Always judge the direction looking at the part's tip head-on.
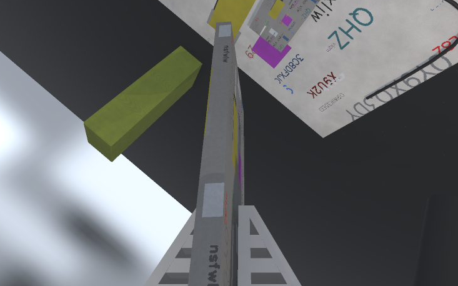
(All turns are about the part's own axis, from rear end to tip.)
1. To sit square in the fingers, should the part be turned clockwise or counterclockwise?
Counterclockwise

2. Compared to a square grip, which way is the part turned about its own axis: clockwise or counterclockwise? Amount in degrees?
5.5° clockwise
